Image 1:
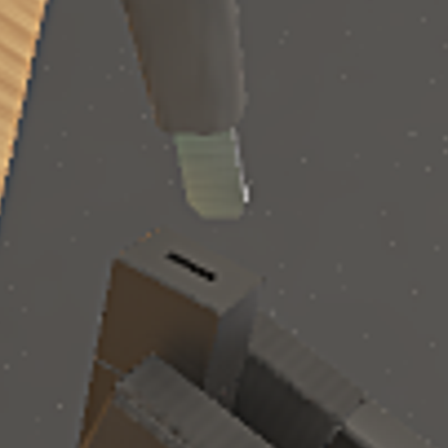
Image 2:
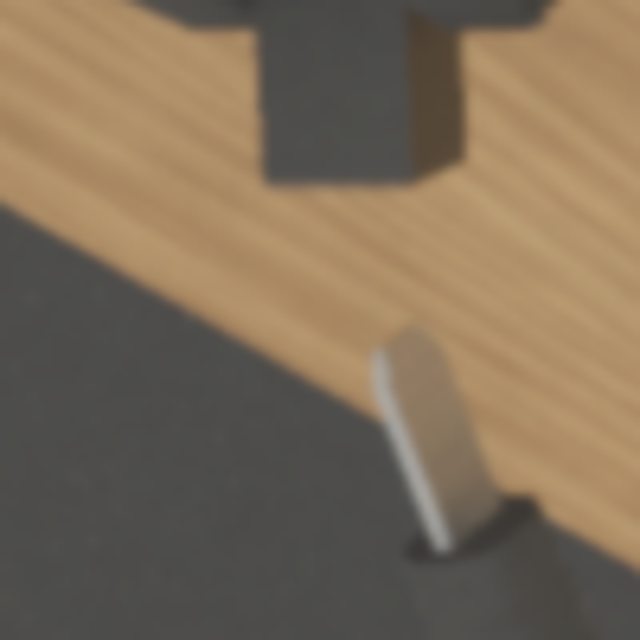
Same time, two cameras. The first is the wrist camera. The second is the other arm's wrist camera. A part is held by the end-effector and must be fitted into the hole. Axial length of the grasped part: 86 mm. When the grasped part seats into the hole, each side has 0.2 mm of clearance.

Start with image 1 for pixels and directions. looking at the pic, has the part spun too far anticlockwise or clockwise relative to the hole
anticlockwise
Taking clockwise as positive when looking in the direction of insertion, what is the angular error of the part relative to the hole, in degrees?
-22°
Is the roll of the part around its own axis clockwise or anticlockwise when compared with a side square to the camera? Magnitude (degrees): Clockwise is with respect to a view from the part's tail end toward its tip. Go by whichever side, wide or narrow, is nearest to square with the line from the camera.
Can't tell exactly from this view: somewhere between 29° clockwise and 4° anticlockwise. A closer look or another angle would help.
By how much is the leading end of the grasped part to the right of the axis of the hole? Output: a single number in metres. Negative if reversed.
0.0024
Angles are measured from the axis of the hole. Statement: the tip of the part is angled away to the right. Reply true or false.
true
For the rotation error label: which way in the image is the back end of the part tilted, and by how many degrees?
Left, 18°
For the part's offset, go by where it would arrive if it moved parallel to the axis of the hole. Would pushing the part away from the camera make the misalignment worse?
No
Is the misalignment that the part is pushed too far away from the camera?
No
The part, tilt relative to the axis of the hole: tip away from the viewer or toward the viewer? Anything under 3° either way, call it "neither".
Away
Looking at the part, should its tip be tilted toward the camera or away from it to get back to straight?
toward
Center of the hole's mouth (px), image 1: (191, 266)
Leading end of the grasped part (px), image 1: (220, 215)
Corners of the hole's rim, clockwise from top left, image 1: (164, 256), (171, 251), (218, 276), (211, 281)
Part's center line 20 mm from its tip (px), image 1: (198, 96)
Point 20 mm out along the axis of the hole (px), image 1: (217, 149)
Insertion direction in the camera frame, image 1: [-0.27, 0.82, 0.50]
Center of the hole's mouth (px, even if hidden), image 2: (370, 175)
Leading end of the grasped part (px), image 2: (396, 336)
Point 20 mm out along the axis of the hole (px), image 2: (381, 418)
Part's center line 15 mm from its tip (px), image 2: (460, 498)
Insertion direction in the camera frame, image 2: [0.00, -0.99, -0.17]
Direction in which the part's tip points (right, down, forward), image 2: [-0.27, -0.89, -0.36]
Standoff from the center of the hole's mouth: 0.0124 m
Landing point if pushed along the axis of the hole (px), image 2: (389, 181)
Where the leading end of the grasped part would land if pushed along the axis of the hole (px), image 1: (203, 287)
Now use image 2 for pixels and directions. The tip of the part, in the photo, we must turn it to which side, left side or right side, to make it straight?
right
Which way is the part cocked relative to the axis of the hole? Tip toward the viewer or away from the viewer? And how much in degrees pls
8° toward
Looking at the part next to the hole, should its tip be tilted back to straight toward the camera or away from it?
Its tip should be tilted back away from the camera.
